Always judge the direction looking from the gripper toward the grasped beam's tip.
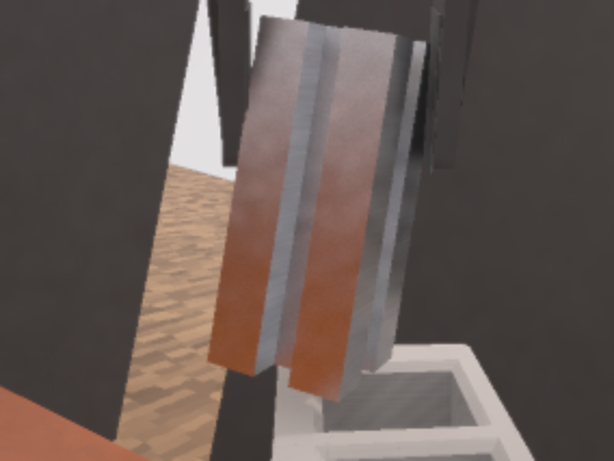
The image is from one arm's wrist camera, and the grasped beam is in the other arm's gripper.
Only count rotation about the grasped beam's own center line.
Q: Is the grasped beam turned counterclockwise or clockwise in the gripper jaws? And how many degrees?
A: Clockwise, 27°
